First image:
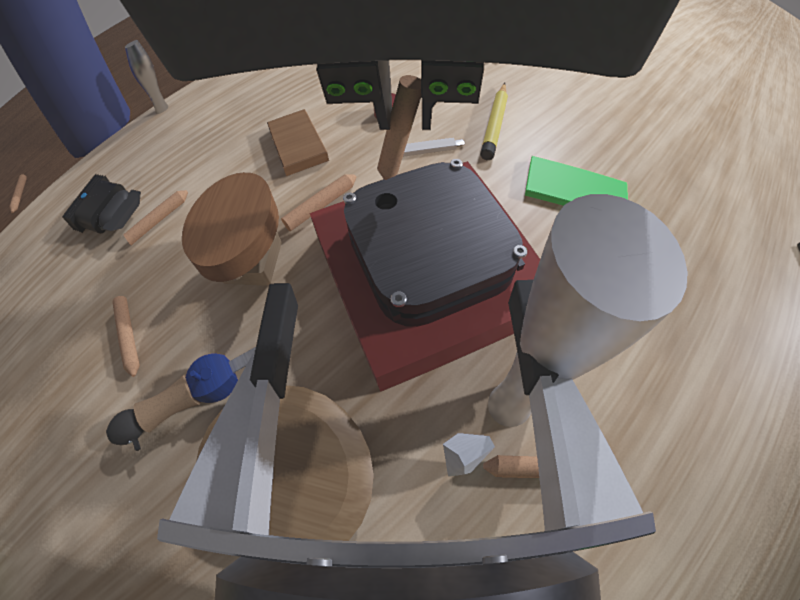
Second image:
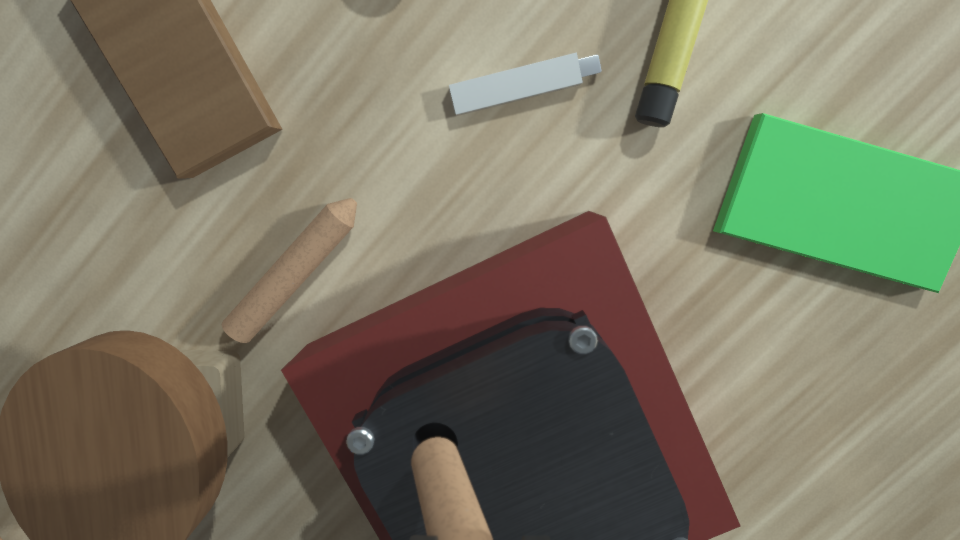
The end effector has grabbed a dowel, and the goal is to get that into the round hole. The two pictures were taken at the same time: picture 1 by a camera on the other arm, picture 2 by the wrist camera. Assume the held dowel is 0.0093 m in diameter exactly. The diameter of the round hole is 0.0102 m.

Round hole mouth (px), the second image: (435, 443)
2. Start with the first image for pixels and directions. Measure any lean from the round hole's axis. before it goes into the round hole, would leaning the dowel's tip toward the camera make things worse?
no
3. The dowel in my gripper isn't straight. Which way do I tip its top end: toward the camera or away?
Away from the camera.
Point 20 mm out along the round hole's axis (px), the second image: (426, 498)
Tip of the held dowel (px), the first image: (385, 178)
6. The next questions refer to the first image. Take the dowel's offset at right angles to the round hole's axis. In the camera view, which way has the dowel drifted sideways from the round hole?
To the right
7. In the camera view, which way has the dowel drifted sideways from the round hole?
To the right
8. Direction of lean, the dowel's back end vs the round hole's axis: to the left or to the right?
Right
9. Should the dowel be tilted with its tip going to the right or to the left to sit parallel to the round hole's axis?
Right
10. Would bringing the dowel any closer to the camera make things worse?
No
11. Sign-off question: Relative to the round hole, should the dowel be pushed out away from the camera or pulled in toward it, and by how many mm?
In toward the camera, 5.0 mm
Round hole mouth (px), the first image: (386, 201)
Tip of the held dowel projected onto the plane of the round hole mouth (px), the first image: (386, 193)
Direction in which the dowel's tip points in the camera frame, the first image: [-0.22, 0.45, 0.86]
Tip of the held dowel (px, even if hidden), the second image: (430, 444)
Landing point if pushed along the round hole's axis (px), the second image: (434, 422)
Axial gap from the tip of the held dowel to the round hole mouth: 9.6 mm
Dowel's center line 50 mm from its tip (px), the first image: (411, 84)
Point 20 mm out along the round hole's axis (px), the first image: (382, 168)
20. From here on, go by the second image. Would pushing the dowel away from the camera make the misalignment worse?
No
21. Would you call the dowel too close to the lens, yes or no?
Yes
